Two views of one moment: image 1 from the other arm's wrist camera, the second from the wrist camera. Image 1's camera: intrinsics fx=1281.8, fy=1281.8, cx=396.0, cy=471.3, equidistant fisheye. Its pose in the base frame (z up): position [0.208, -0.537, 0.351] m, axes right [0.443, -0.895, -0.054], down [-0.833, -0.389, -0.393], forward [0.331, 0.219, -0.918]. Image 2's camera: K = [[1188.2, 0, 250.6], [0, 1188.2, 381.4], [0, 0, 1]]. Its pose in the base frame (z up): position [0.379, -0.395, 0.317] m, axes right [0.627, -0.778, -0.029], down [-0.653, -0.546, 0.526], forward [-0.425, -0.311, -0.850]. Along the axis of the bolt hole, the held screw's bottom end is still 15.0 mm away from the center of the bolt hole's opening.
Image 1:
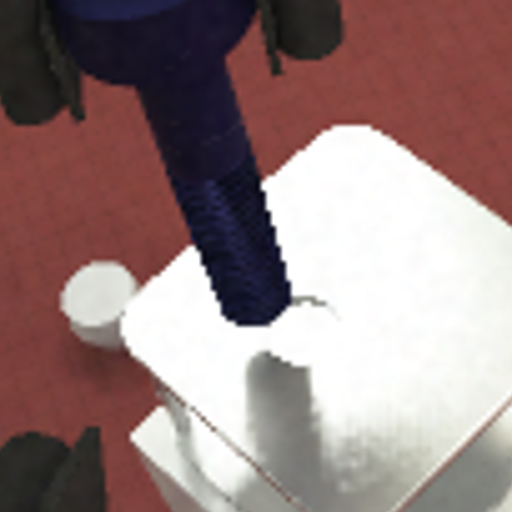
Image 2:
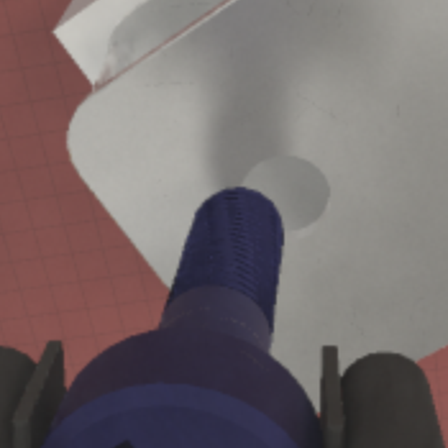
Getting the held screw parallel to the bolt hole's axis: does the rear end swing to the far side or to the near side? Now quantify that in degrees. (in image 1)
6 deg to the near side
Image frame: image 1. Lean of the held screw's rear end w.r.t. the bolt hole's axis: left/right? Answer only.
left
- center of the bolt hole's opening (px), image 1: (303, 328)
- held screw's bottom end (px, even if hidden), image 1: (256, 298)
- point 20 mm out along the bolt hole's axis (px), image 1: (291, 279)
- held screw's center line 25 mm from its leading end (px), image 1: (229, 220)
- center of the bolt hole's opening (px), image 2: (285, 198)
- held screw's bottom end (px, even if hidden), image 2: (238, 230)
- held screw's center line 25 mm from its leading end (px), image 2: (226, 284)
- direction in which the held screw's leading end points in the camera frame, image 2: [0.06, -0.44, 0.90]
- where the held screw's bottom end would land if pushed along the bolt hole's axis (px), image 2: (241, 195)
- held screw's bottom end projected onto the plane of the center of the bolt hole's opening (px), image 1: (266, 335)
